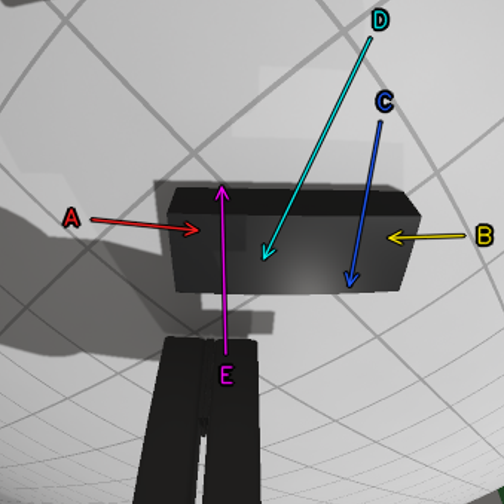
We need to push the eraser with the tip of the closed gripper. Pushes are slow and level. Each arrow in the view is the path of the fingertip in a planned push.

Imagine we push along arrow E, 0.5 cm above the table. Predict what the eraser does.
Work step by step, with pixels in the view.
The push goes from (225, 354) to (221, 187).
In the view, it goes mostly up.
The center of mass is at (293, 242).
The push's line passes left of the center of mass.
Pushing up, left of the center of mass, turns it clockwise.
Answer: It slides, and turns clockwise by about 50° (seen from above).
